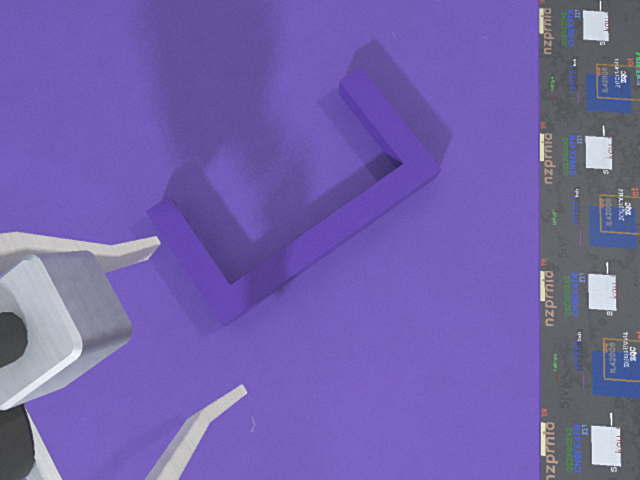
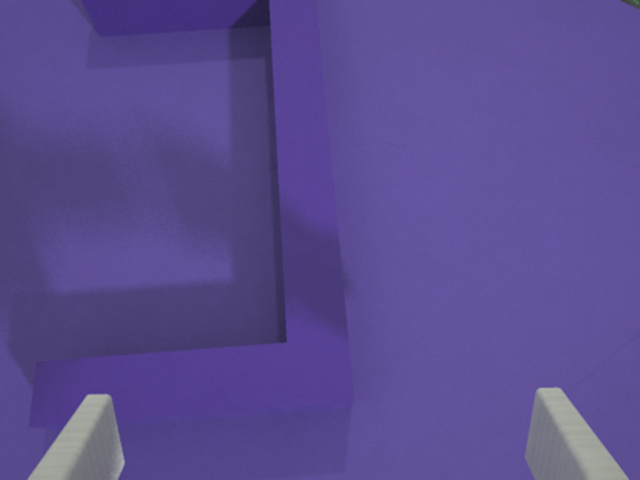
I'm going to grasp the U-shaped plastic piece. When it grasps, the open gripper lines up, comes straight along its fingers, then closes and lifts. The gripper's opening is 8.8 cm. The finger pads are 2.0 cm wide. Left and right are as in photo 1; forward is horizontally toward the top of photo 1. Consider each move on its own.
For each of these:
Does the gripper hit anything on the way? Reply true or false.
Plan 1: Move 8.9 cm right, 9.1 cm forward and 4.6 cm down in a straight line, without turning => true
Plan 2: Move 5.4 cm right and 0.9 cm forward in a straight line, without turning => false
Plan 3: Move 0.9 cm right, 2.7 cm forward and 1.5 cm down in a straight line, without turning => false
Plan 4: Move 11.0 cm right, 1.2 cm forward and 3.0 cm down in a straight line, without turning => true
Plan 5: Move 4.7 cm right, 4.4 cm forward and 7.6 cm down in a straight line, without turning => true
